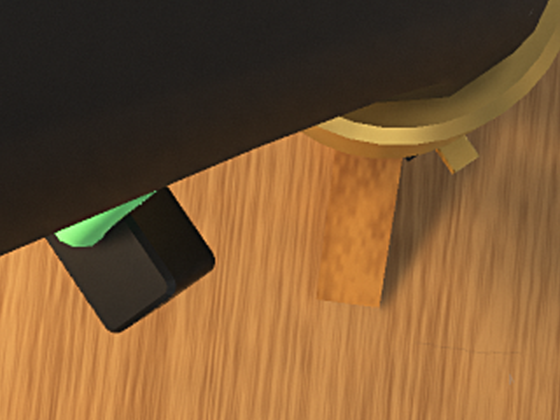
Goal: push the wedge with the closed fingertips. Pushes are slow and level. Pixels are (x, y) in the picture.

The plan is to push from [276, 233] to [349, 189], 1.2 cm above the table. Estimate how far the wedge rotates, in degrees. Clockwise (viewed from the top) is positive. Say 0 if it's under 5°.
-18
